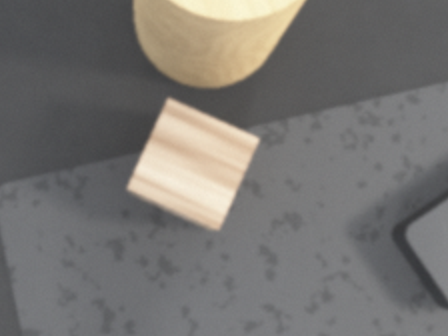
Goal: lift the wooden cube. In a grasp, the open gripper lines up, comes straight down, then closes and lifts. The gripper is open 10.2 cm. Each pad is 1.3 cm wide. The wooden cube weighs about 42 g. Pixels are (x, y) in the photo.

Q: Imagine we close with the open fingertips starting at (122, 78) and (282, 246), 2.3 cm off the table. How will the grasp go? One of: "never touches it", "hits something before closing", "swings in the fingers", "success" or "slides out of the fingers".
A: success
